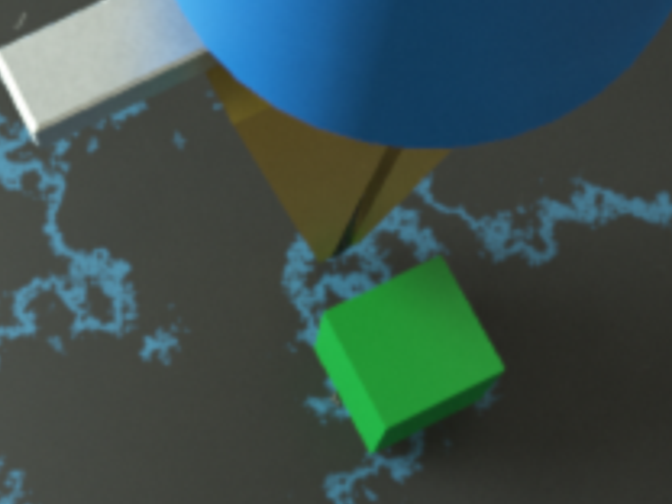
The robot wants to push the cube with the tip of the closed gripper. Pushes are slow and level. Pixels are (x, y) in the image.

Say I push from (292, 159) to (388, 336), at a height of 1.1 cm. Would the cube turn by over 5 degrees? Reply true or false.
false

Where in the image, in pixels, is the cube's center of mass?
(404, 358)
